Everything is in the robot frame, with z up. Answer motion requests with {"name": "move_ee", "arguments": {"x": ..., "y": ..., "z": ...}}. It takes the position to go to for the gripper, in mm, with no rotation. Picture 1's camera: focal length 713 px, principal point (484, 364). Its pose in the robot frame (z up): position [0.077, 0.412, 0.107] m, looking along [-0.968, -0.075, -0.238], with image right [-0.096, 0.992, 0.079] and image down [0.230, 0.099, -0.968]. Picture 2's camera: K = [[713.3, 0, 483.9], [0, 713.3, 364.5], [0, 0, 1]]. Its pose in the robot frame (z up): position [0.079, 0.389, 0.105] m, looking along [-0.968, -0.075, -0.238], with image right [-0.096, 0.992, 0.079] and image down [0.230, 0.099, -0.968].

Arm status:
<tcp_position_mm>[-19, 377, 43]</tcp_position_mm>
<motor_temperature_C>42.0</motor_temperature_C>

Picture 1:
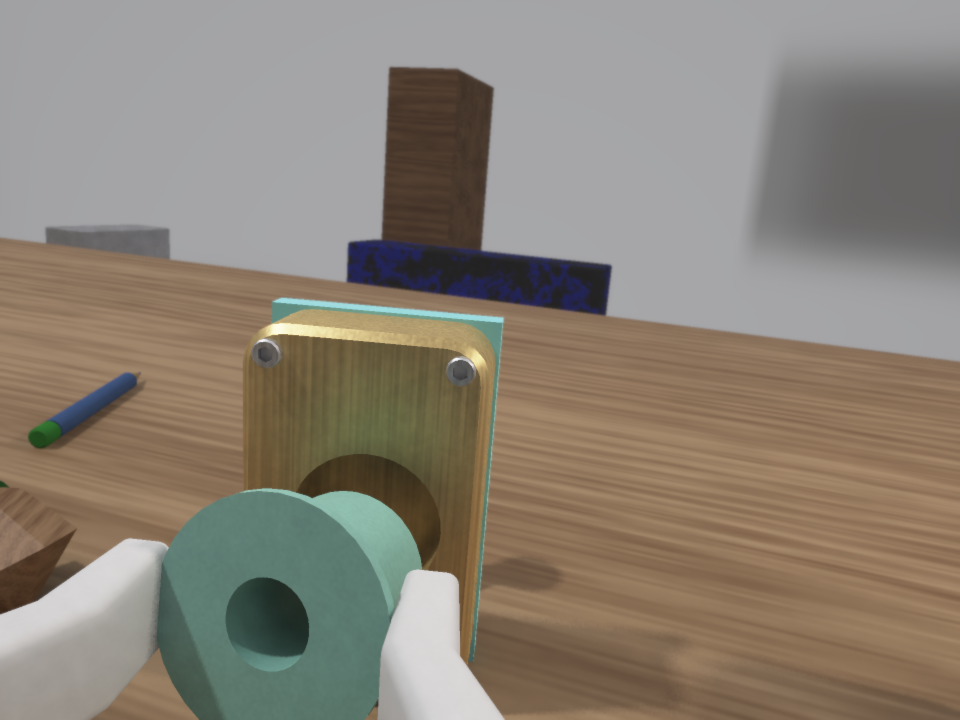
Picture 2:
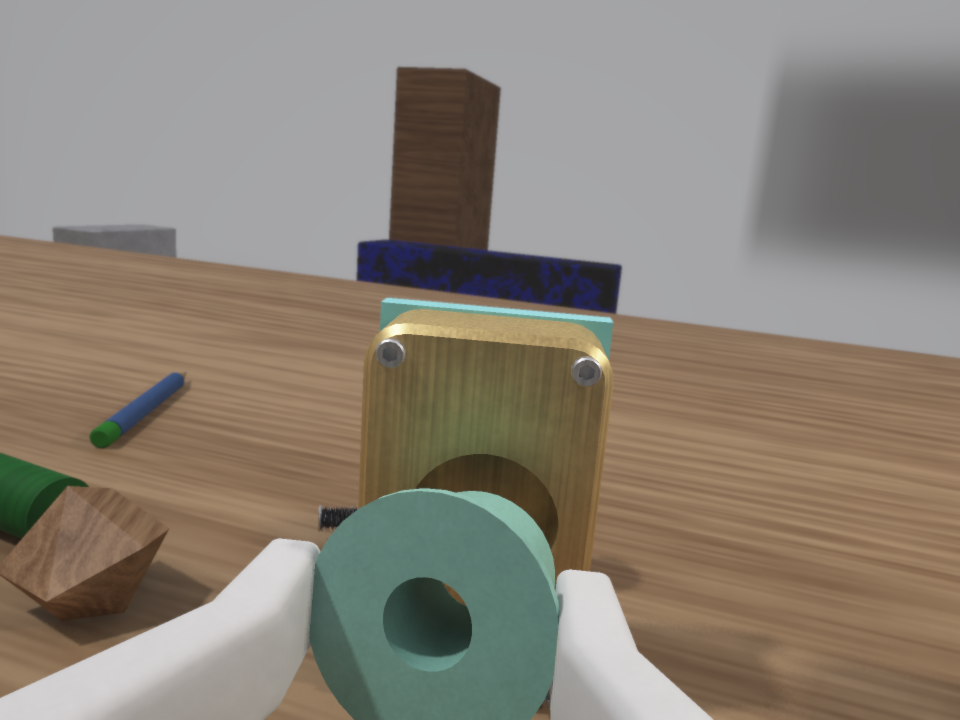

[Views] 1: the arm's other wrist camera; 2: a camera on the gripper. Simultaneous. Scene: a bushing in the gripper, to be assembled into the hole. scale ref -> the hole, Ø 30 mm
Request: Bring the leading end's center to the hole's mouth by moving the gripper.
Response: {"name": "move_ee", "arguments": {"x": -33, "y": 376, "z": 45}}

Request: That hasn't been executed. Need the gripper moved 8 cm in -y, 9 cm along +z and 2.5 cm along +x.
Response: {"name": "move_ee", "arguments": {"x": 6, "y": 297, "z": 133}}

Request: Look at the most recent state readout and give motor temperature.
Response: 42.0 C
